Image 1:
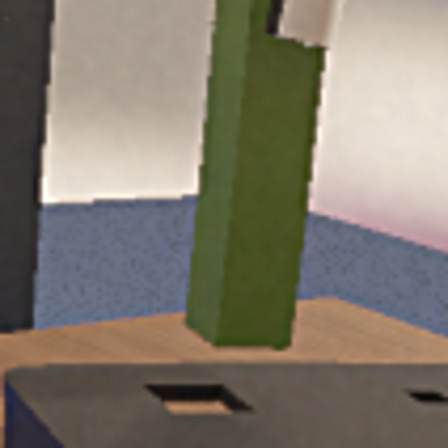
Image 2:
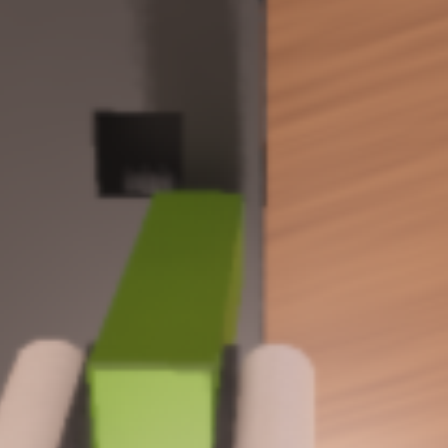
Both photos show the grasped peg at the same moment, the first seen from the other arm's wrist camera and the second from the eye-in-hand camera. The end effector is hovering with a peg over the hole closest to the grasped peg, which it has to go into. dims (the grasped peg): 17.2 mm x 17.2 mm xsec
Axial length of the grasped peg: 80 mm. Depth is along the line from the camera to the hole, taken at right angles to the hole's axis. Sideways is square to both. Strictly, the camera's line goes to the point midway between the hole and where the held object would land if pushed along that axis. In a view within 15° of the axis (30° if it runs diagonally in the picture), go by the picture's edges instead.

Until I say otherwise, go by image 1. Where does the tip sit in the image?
[236, 339]

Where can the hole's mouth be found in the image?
[198, 397]

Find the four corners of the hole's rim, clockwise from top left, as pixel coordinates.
[142, 385], [221, 384], [256, 411], [174, 413]

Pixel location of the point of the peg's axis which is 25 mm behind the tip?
[249, 223]

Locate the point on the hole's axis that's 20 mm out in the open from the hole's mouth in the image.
[209, 302]

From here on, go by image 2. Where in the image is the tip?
[200, 233]

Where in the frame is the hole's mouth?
[138, 155]

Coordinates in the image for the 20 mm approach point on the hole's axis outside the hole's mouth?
[124, 184]

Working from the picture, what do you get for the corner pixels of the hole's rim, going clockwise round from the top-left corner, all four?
[91, 110], [182, 112], [184, 199], [96, 197]

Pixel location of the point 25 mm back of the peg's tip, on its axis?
[189, 278]

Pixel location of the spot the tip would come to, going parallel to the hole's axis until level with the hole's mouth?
[203, 219]

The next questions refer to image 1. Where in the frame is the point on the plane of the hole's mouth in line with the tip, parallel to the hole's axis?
[231, 378]

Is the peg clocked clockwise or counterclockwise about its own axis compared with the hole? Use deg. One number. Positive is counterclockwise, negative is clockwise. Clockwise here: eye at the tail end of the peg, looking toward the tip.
0

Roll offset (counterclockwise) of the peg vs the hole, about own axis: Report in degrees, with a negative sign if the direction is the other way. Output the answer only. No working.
0

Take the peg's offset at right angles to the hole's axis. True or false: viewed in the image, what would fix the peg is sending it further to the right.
False

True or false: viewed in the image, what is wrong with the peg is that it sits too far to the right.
True

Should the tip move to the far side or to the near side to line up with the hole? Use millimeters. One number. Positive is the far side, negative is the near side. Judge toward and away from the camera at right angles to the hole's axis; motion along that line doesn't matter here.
-17

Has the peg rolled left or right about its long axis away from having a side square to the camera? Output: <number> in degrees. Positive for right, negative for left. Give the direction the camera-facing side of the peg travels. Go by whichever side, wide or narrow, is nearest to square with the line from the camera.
26

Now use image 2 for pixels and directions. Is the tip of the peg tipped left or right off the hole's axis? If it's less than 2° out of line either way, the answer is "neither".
neither

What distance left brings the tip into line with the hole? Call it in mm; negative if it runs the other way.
16

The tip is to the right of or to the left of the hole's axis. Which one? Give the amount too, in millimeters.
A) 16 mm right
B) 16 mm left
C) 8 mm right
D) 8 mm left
A
